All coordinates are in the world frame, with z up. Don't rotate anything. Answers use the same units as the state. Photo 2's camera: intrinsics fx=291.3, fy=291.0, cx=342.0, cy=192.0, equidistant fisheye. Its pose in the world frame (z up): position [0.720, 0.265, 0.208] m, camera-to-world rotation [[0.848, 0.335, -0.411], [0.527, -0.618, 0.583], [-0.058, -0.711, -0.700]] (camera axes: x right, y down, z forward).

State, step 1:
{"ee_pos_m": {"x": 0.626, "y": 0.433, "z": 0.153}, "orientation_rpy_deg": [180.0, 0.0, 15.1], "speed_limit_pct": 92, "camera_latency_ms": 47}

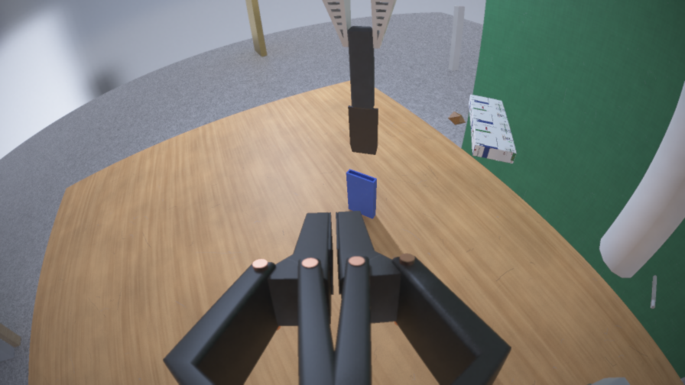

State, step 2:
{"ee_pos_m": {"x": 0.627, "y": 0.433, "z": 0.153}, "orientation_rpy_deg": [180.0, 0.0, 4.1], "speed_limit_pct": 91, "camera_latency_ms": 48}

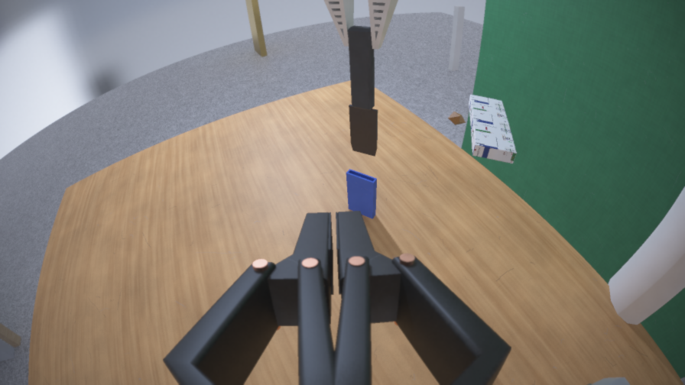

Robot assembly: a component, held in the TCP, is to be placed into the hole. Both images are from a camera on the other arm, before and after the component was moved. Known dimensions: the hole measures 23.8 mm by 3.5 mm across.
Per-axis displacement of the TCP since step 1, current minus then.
{"x": 0.001, "y": 0.000, "z": 0.000}
